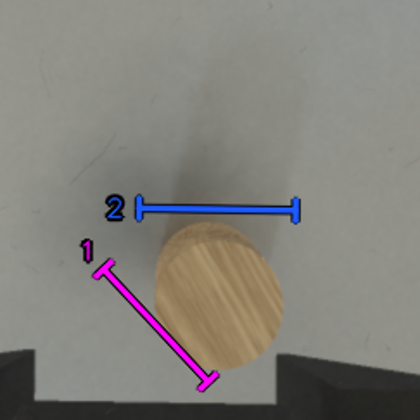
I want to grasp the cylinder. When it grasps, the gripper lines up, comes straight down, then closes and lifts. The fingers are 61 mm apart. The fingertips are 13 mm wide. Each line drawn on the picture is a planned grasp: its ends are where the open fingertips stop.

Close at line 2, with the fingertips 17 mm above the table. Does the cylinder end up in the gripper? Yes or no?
No
